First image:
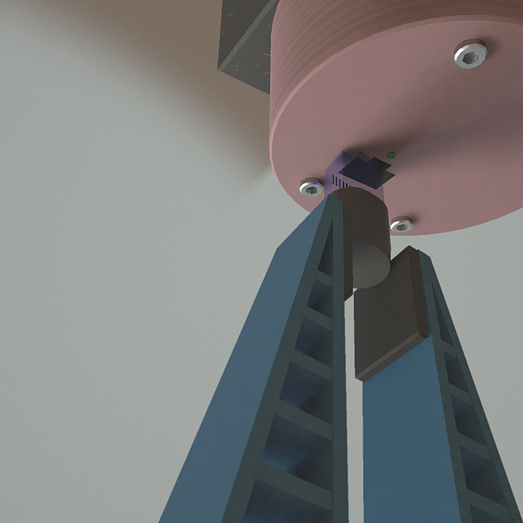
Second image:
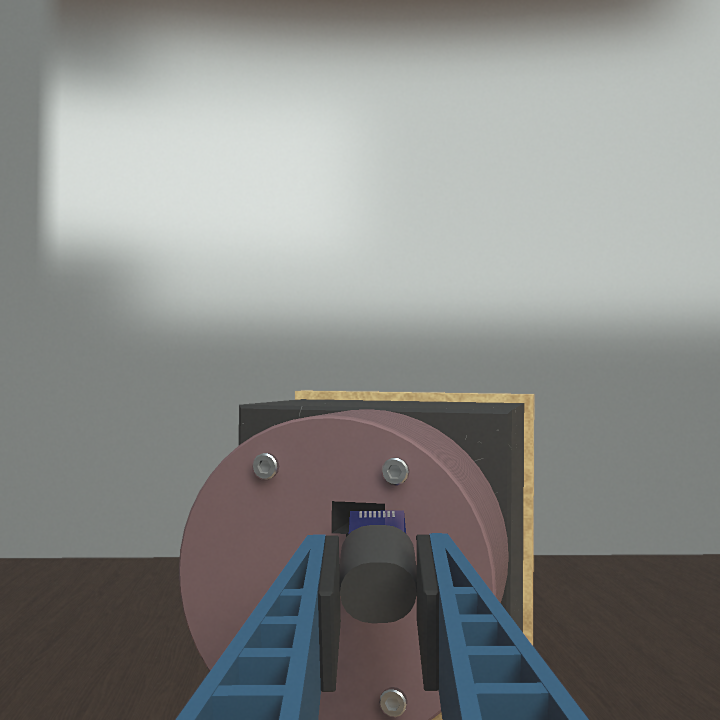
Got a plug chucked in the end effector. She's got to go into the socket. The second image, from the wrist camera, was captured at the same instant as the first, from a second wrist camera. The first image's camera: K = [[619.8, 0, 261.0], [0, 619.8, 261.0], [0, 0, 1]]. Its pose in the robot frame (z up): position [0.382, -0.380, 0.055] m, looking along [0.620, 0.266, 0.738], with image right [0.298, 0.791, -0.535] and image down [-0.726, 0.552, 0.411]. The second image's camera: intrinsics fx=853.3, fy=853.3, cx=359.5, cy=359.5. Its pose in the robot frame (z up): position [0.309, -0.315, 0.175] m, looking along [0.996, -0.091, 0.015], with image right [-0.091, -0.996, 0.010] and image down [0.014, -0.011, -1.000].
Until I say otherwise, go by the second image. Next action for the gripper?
Tilt the plug's back end 13° to the left and 12° toward the top of the picture, pivoting on its tip. Shift the plug 0.0048 m to the left and 0.0008 m toward the top of the picture. Then slide it straight in.

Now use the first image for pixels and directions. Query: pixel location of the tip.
(353, 172)

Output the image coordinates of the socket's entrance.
(366, 173)

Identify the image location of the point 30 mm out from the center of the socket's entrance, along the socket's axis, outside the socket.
(375, 284)

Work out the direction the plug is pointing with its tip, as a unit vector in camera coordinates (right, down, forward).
[0.10, -0.68, 0.73]

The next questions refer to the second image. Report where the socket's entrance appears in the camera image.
(358, 518)

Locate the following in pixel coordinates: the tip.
(377, 524)

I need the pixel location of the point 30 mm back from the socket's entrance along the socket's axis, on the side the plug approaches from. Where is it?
(318, 544)

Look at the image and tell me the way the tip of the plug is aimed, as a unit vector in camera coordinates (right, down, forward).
[0.01, -0.19, 0.98]

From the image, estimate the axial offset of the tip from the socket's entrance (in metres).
0.0020

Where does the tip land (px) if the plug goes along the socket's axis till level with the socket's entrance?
(379, 523)

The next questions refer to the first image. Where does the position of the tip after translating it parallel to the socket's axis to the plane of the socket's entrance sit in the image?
(353, 165)

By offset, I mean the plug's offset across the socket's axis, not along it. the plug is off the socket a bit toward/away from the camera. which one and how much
toward, 3.8 mm

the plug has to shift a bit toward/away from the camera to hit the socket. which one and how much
away, 3.8 mm

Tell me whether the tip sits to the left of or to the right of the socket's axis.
Left

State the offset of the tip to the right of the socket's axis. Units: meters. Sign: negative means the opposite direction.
-0.0030
